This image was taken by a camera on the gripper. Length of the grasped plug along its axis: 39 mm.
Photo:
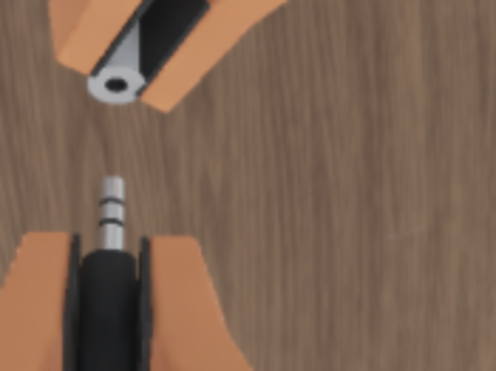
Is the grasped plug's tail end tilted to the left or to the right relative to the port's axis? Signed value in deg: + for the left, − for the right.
0

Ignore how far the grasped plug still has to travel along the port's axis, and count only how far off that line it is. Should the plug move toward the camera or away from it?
away

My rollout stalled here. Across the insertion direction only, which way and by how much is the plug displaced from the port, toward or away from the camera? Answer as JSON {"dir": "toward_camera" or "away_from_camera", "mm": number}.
{"dir": "toward_camera", "mm": 4.7}

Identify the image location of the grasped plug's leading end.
(112, 180)

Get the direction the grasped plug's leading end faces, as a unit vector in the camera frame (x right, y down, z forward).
[0.02, -0.88, 0.47]

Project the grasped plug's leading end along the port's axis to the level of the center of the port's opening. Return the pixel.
(115, 66)

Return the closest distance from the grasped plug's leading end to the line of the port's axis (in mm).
4.7
